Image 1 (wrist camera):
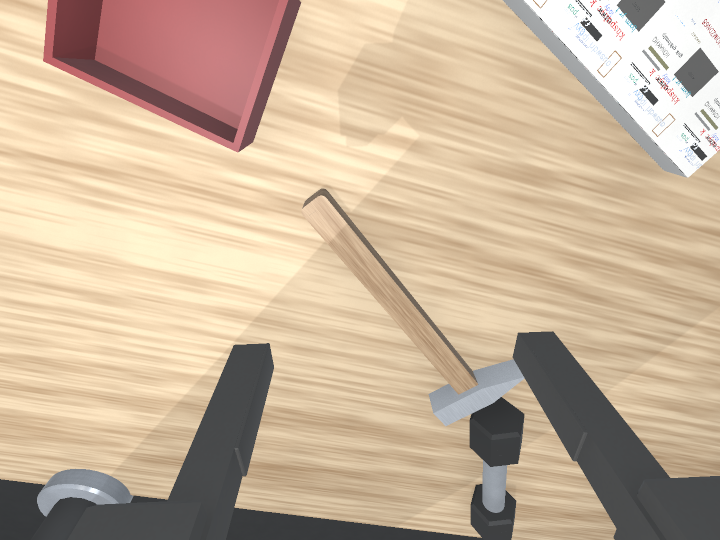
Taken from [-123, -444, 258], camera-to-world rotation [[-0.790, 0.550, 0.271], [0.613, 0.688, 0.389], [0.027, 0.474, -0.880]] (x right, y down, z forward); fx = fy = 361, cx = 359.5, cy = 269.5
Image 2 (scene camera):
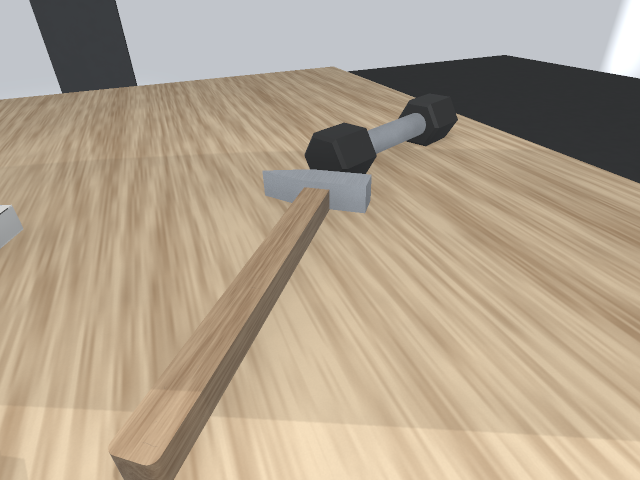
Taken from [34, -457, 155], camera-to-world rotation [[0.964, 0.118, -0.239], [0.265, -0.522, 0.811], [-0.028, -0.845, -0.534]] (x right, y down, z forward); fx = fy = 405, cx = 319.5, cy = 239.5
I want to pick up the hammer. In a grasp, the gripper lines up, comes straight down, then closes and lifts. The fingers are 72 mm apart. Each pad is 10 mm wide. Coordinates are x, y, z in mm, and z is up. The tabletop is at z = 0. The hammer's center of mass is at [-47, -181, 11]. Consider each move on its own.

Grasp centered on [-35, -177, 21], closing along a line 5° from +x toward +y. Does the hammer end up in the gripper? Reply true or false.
false

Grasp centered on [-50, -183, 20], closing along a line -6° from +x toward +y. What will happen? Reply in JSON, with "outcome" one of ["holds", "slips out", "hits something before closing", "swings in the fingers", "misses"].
{"outcome": "misses"}

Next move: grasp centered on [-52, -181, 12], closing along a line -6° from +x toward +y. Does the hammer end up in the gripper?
Yes

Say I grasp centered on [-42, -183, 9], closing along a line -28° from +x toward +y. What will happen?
A finger hits the hammer on the way in.

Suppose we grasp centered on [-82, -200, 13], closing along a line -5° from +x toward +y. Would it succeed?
No

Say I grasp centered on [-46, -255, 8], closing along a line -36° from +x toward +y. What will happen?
It swings in the fingers, since they grip too far from its center of mass.

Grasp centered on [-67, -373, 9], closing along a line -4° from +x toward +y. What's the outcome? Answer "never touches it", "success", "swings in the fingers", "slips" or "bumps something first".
swings in the fingers

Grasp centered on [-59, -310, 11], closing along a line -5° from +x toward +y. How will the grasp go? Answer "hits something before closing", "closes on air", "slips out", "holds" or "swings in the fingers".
swings in the fingers
